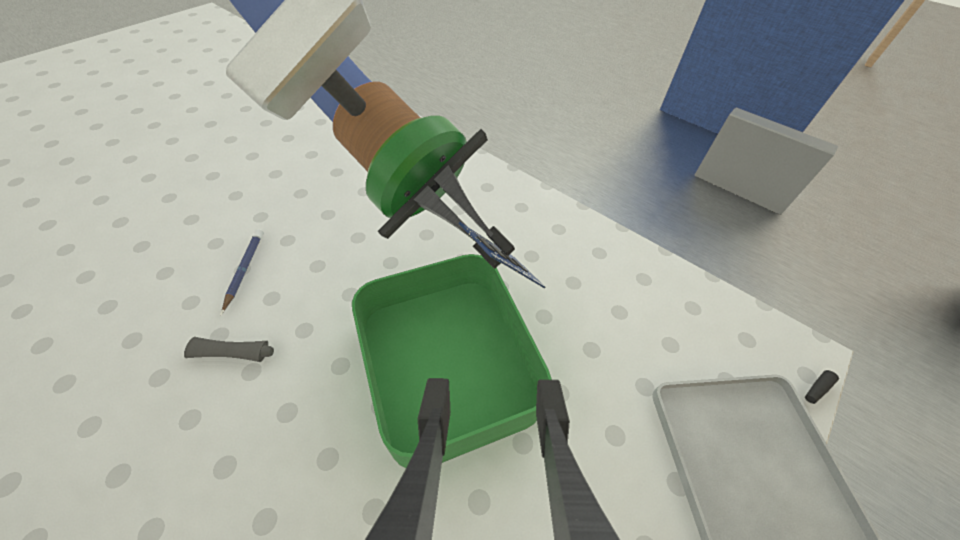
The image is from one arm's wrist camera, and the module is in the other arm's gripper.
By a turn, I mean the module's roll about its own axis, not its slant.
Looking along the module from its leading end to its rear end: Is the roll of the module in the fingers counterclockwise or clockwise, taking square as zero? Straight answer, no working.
counterclockwise

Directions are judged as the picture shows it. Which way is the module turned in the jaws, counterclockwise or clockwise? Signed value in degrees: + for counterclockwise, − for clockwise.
10

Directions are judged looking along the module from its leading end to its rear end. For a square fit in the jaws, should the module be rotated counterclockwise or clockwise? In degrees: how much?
clockwise, 10 degrees
